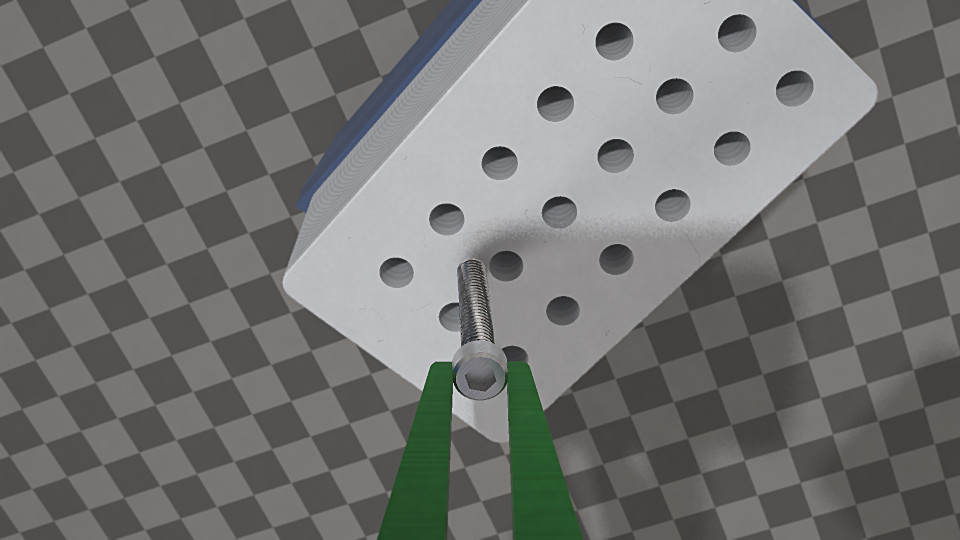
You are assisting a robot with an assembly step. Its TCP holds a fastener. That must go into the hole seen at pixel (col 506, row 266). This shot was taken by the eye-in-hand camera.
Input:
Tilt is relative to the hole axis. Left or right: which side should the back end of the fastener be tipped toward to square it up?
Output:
Left
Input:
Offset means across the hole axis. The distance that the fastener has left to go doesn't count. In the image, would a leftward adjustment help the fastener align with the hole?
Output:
No
